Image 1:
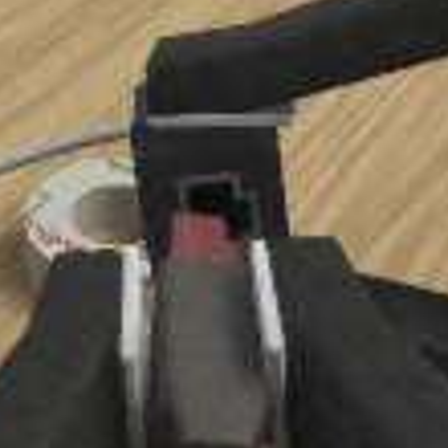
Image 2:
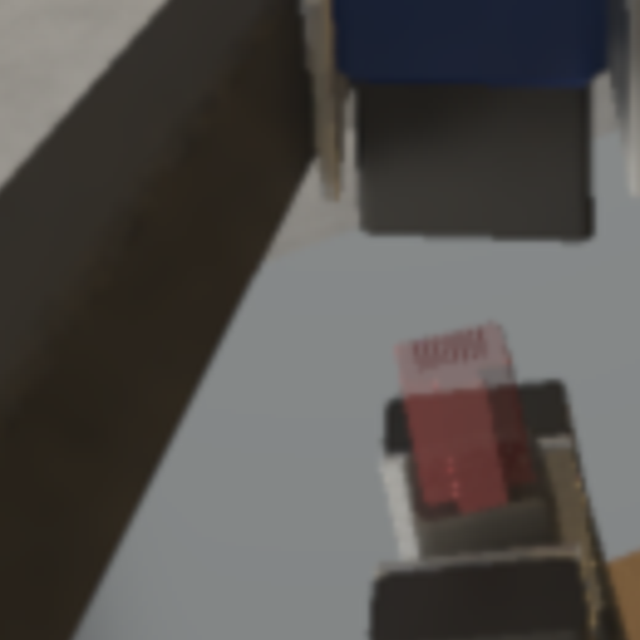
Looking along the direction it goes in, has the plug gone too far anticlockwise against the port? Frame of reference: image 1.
No

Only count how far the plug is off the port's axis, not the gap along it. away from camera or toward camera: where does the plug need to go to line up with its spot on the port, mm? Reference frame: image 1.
away from camera, 3.9 mm

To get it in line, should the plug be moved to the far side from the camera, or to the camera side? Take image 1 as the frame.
To the far side from the camera, 3.9 mm.

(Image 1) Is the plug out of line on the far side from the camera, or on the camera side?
On the camera side, 3.9 mm.

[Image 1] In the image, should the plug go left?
No

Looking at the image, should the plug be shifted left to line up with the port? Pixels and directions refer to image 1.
No

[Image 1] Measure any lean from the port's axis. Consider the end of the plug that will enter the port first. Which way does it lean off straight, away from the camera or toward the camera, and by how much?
Toward the camera, 7°

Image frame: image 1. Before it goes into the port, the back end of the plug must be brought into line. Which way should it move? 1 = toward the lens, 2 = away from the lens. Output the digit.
1
